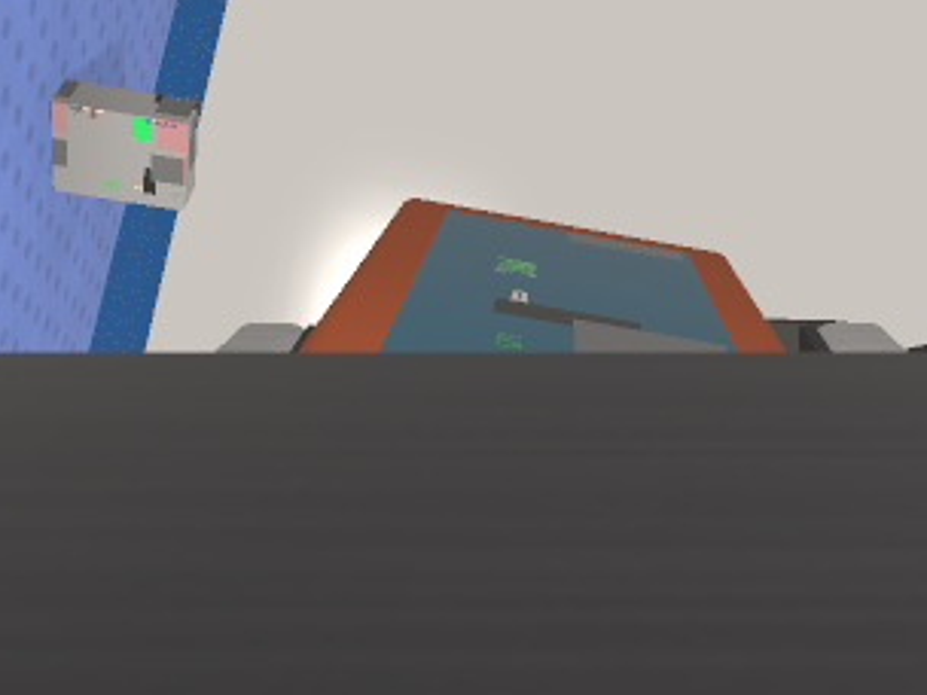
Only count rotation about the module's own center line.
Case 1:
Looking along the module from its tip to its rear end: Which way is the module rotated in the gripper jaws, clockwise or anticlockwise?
Anticlockwise
